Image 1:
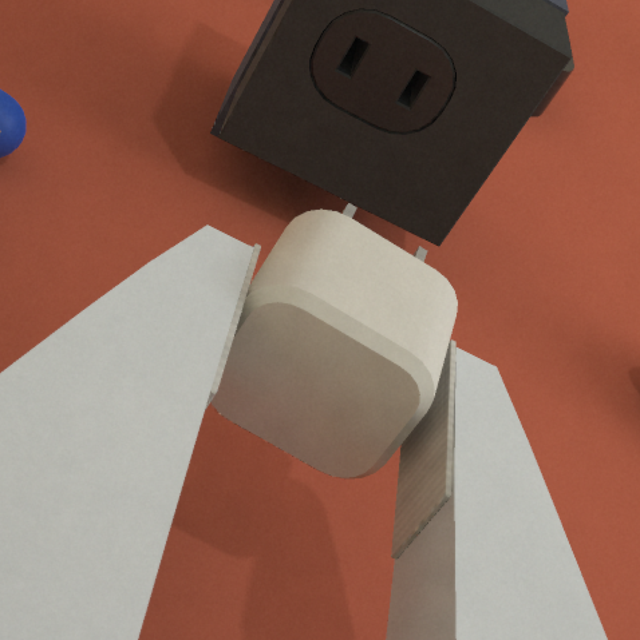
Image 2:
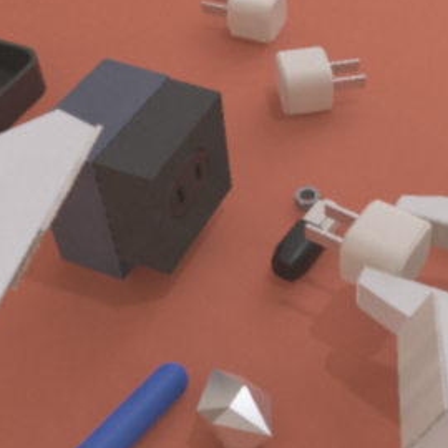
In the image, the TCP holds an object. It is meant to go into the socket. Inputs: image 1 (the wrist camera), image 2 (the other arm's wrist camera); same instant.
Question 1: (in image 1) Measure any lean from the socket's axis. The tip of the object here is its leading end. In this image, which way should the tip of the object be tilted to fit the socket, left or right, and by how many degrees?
Left, 8 degrees

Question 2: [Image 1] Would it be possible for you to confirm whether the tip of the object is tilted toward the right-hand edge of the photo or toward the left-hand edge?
It is tilted toward the right-hand edge.

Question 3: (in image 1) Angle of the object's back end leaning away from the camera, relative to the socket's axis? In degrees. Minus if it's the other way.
-3

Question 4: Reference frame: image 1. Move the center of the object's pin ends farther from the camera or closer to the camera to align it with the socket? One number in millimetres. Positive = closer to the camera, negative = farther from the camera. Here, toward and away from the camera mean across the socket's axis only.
6

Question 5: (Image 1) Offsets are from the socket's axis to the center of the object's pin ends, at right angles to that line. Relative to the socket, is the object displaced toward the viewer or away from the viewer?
Away from the viewer

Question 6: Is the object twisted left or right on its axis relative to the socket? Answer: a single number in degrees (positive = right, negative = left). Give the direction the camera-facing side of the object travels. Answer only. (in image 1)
1

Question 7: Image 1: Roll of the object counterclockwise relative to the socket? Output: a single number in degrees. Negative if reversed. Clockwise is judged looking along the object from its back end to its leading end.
-1

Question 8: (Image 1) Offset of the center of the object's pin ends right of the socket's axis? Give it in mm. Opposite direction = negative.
3

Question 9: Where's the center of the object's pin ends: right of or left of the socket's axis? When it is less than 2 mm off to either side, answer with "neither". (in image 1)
right
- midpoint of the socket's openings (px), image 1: (383, 73)
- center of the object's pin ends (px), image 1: (378, 240)
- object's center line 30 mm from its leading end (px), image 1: (331, 348)
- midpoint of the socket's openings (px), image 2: (190, 183)
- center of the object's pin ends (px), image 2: (315, 219)
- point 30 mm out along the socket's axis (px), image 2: (265, 206)
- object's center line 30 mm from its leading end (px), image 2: (389, 252)
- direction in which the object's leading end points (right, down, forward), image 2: [-0.87, -0.37, 0.31]
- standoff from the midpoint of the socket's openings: 47 mm
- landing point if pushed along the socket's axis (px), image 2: (198, 183)
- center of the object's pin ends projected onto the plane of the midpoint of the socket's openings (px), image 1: (395, 106)

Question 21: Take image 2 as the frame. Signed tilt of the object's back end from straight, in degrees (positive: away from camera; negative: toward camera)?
-6°

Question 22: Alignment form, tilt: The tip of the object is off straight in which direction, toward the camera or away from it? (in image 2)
The tip is off straight by 6° away from the camera.
